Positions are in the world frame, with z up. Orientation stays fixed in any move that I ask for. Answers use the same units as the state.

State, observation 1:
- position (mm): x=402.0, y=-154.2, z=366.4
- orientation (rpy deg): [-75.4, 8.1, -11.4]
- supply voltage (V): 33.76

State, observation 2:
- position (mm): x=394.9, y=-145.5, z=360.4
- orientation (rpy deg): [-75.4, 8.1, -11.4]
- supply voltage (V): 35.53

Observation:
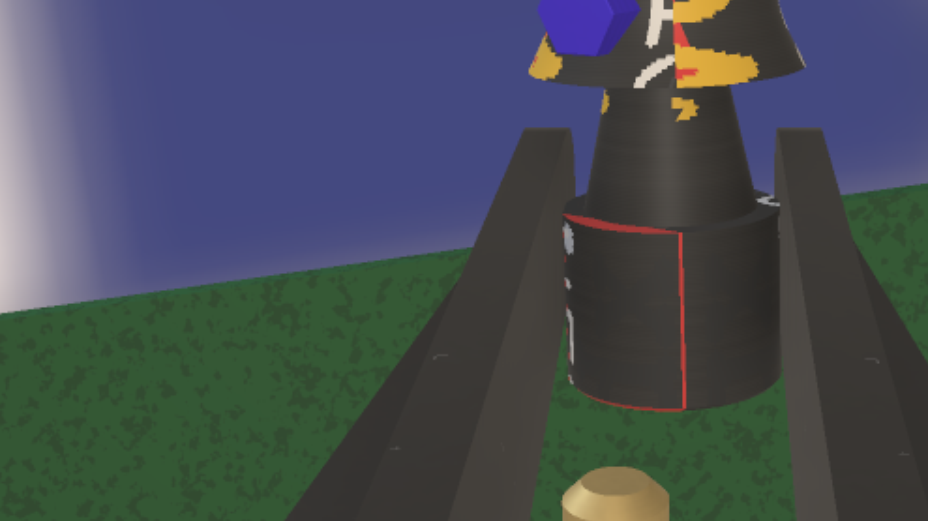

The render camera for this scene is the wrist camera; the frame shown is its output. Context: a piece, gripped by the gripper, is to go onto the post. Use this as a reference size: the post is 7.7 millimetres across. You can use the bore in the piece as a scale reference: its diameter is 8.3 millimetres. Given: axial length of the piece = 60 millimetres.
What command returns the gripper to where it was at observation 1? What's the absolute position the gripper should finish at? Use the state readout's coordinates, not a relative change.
x=402.0, y=-154.2, z=366.4
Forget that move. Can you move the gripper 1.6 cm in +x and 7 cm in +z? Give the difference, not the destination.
x=16.0, y=0.0, z=70.0
